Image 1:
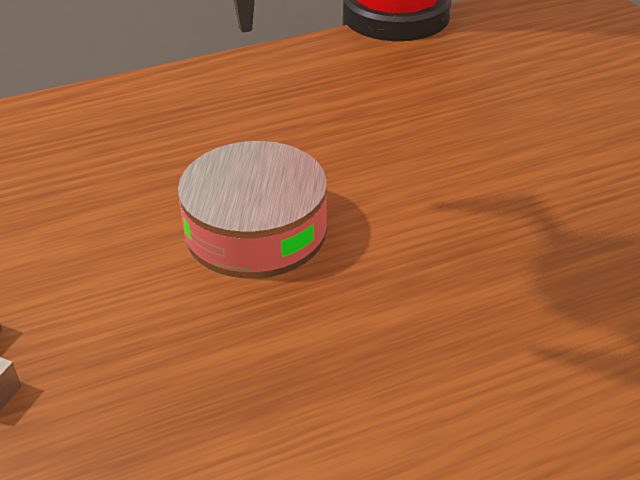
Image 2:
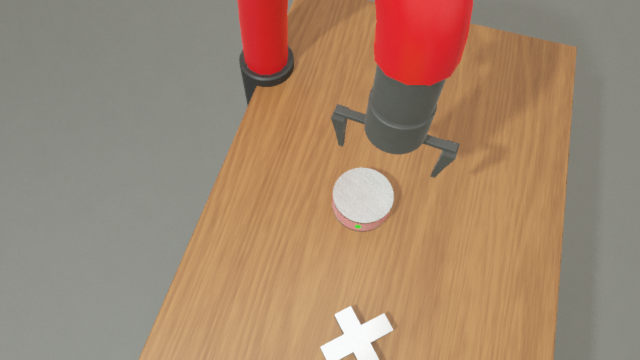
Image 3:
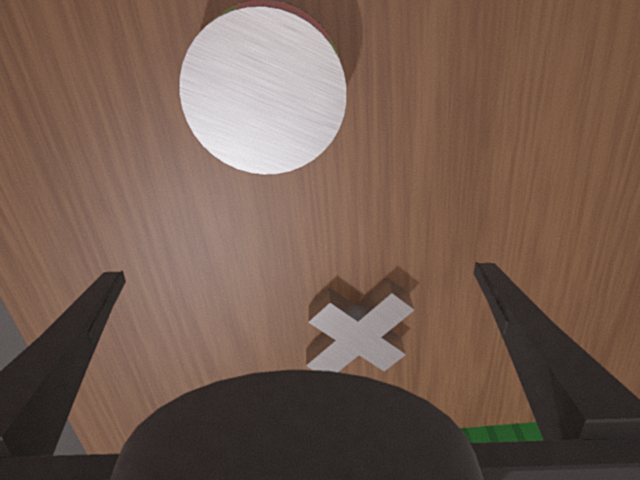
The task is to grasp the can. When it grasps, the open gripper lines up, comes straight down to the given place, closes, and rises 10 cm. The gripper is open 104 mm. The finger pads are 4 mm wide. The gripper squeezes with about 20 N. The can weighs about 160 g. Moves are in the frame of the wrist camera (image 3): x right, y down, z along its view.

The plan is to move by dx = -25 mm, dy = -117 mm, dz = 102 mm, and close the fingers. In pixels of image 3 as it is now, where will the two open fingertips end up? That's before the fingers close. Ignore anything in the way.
(154, 28) and (361, 25)

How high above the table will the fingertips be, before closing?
20 mm

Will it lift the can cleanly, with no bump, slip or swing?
No

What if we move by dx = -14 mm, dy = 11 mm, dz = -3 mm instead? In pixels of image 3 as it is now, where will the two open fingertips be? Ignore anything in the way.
(70, 315) and (428, 306)

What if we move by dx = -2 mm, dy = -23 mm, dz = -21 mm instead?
(83, 192) and (491, 184)
